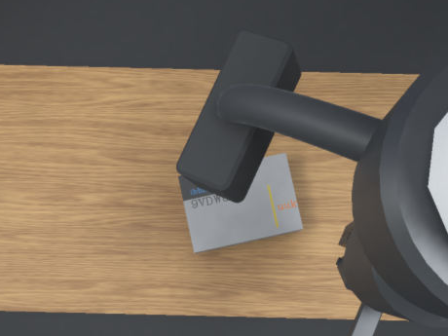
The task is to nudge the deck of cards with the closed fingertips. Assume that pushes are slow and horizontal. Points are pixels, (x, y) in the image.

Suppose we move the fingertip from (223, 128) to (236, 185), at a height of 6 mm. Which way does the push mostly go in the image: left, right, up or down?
down

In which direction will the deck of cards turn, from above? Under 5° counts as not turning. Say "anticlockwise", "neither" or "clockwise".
neither
